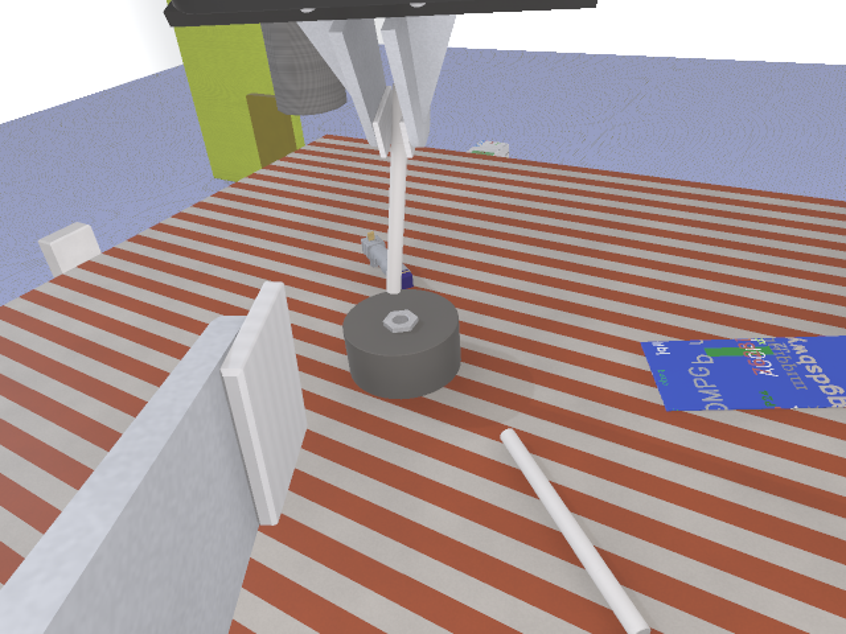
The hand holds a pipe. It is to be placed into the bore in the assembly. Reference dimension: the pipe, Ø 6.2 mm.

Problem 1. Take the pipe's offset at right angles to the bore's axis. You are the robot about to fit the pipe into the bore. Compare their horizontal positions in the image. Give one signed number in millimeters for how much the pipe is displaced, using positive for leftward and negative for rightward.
+1.5 mm
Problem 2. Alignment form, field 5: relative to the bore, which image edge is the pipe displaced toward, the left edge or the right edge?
Left edge
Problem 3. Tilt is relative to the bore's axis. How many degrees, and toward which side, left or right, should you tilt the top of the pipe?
7.5 degrees, left
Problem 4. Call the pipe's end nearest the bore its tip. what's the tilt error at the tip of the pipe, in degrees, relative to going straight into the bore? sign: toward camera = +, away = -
-2.3°
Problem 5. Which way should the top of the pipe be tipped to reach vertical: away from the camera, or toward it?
away
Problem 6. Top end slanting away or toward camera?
toward
